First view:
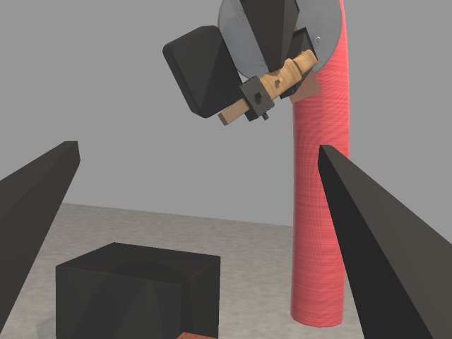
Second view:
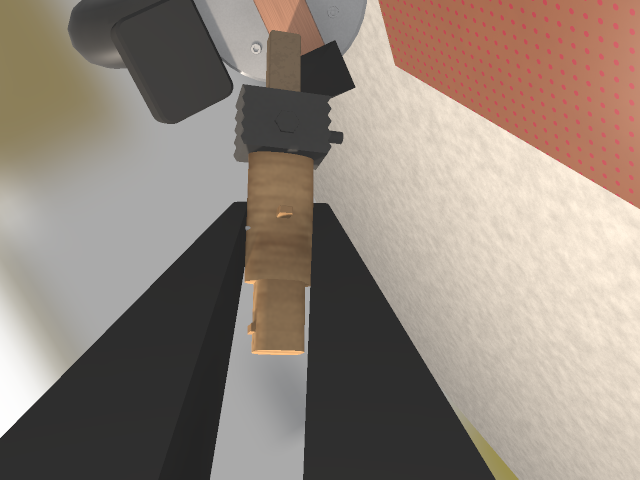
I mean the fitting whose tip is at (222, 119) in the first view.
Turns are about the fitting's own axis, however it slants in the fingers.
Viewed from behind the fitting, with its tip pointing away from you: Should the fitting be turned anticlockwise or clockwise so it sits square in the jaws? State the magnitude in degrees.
anticlockwise, 15°
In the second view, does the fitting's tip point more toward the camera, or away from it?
away
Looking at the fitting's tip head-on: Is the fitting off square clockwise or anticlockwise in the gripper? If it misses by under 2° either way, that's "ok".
anticlockwise
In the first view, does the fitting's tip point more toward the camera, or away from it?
toward
